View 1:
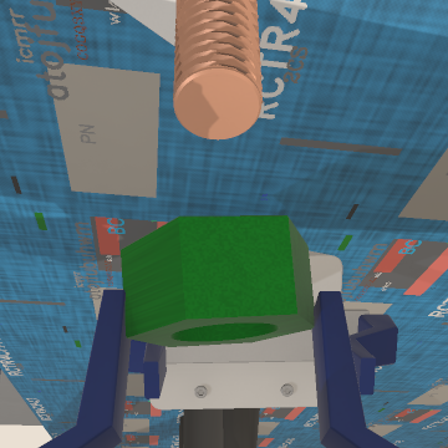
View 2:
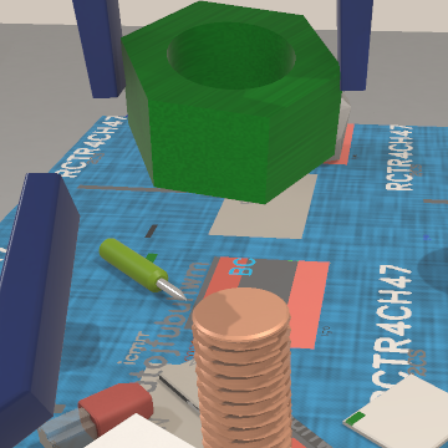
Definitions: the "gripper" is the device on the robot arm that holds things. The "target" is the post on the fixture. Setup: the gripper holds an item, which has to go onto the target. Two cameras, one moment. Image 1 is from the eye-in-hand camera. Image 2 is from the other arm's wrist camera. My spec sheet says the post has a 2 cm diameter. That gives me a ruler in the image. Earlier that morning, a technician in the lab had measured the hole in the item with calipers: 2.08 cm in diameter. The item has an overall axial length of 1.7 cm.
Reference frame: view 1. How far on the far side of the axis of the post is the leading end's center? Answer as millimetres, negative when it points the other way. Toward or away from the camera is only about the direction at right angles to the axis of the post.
-0.1

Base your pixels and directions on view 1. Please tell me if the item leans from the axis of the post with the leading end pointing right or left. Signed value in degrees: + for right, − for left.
-4

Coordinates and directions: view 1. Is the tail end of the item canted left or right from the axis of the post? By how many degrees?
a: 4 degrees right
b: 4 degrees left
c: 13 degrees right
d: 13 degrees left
a

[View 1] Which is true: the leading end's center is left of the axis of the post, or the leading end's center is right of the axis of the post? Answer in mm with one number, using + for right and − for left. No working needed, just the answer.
-0.3

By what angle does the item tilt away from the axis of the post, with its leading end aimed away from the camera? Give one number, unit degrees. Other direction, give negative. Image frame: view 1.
-15
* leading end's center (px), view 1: (217, 246)
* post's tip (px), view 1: (217, 108)
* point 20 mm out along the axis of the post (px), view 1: (218, 183)
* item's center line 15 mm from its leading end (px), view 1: (223, 322)
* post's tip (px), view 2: (240, 310)
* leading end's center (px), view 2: (230, 140)
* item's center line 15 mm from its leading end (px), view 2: (231, 65)
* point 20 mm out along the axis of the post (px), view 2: (236, 219)
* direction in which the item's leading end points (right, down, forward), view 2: [-0.07, 0.70, 0.71]
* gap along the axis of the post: 35.3 mm
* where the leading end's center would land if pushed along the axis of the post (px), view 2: (239, 310)
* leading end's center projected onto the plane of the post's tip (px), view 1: (216, 108)

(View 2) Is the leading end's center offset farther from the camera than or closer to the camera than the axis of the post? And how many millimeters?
farther, 0.2 mm
